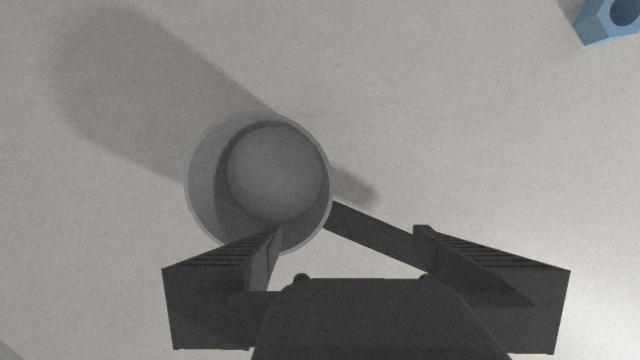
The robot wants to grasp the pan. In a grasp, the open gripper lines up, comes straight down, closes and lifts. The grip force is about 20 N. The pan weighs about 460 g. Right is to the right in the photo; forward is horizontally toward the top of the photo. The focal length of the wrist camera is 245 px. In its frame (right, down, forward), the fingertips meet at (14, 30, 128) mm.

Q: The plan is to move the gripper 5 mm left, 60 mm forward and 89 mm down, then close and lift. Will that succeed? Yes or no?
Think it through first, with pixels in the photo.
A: Open fingertips: (292, 124) and (374, 123)
Their height above the table: 39 mm
Way in: a finger hits the pan at (286, 118).
Answer: No
